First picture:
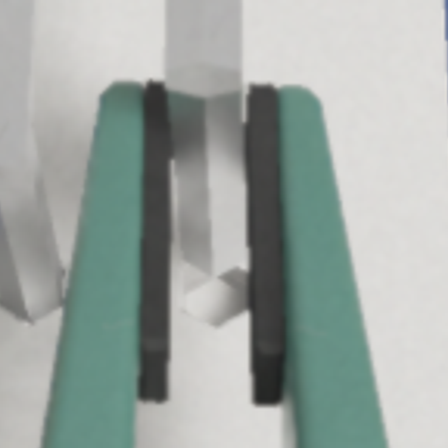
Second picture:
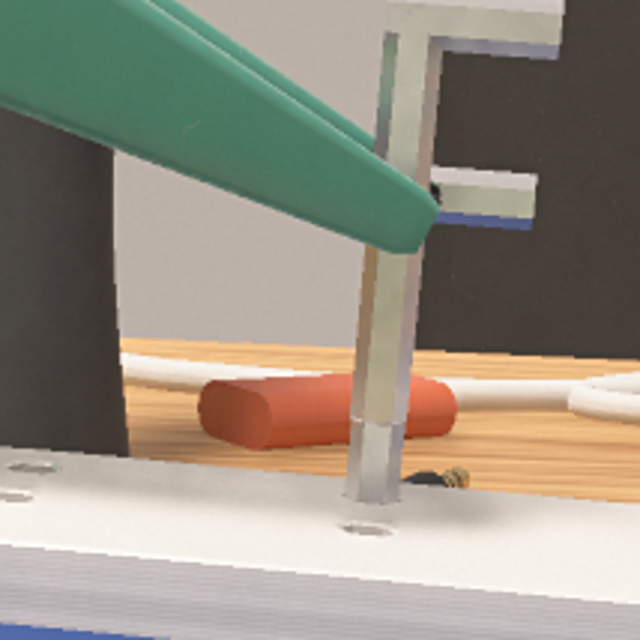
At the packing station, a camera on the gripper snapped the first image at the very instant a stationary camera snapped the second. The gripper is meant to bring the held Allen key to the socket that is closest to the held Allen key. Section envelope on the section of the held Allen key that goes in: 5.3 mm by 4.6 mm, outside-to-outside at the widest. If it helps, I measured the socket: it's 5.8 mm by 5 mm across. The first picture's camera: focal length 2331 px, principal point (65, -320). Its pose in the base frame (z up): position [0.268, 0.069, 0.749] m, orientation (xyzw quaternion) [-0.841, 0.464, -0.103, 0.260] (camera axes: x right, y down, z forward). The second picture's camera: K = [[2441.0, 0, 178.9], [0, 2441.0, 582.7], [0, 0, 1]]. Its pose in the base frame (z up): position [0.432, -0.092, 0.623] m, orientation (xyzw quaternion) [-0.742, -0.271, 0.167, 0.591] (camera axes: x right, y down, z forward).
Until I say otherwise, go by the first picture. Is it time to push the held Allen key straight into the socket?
Yes. It's lined up and straight, so push it straight in.
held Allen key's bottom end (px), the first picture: (214, 243)
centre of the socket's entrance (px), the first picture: (215, 288)
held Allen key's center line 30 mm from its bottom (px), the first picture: (206, 82)
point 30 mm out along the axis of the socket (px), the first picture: (208, 144)
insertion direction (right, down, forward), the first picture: [0.07, 0.53, 0.84]
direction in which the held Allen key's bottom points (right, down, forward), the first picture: [0.07, 0.53, 0.84]
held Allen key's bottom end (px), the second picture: (377, 421)
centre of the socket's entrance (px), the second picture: (367, 528)
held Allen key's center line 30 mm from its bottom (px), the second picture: (408, 94)
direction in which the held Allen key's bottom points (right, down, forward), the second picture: [-0.07, 0.97, 0.25]
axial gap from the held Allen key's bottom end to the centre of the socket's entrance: 10.3 mm
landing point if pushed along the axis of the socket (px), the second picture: (367, 528)
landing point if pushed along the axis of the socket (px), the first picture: (216, 288)
